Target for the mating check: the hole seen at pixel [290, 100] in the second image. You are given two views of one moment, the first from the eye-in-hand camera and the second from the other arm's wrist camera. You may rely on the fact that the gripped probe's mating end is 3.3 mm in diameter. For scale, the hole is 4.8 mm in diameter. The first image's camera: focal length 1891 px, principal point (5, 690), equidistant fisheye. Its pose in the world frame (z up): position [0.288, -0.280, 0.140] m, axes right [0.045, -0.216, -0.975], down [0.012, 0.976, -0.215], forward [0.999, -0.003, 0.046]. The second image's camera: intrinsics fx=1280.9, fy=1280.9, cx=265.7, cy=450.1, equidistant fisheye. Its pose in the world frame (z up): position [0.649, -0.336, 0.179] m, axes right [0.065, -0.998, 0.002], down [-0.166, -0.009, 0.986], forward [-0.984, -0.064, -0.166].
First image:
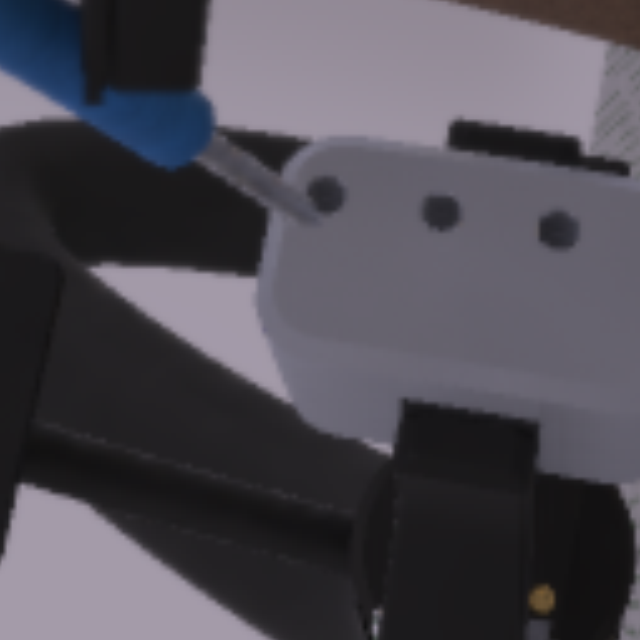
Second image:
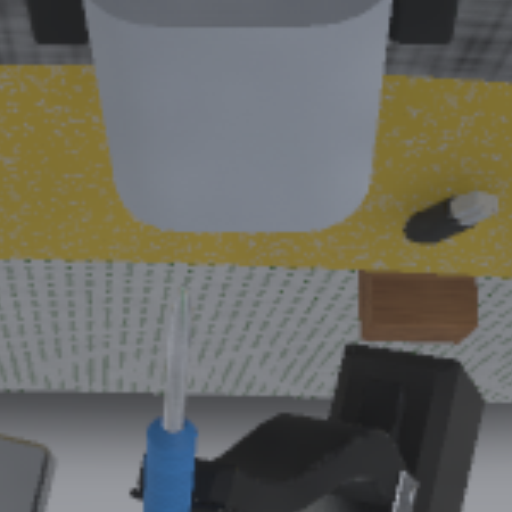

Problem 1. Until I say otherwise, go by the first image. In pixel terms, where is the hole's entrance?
(441, 211)
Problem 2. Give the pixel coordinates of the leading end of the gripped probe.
(319, 223)
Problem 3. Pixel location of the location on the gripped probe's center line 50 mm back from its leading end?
(65, 54)
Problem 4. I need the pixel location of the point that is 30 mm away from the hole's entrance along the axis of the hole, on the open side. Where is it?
(431, 108)
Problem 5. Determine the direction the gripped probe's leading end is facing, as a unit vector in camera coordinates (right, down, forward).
[0.55, 0.07, 0.83]
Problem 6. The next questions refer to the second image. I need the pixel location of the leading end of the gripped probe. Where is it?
(183, 285)
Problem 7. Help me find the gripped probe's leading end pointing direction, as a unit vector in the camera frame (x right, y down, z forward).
[0.10, -0.65, -0.75]
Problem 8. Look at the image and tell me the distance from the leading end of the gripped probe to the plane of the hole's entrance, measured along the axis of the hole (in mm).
29.0 mm
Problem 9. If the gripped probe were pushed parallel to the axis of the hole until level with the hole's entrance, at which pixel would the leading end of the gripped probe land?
(170, 164)
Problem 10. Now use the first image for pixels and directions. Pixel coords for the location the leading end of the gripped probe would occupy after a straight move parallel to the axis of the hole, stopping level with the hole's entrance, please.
(342, 310)
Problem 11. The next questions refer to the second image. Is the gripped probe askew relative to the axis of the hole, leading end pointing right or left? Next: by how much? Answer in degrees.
Right, 7 deg
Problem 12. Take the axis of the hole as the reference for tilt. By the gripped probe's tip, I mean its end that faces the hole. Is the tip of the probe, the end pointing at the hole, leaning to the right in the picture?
Yes
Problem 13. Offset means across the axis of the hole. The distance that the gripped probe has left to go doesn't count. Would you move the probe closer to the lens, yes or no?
No
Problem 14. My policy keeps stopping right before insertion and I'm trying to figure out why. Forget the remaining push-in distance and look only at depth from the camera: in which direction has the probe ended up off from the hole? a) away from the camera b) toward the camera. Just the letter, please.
b
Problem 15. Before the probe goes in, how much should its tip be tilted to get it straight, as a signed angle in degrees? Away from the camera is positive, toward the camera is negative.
-18°
